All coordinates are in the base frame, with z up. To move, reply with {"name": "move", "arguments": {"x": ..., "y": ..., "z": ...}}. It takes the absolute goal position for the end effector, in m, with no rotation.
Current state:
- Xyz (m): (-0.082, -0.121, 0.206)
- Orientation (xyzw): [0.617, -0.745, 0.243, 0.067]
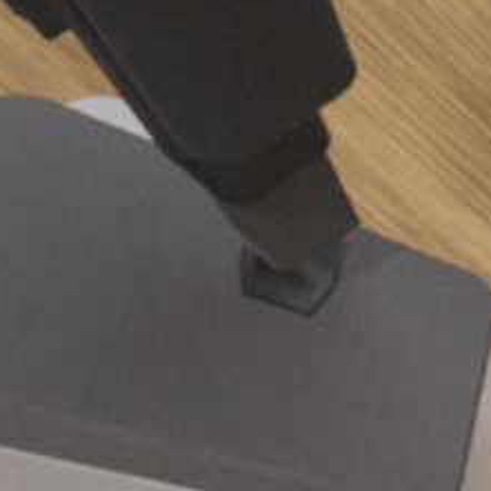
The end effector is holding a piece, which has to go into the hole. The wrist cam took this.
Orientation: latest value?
[0.617, -0.745, 0.243, 0.067]

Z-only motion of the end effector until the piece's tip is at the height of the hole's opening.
{"name": "move", "arguments": {"x": -0.082, "y": -0.121, "z": 0.194}}
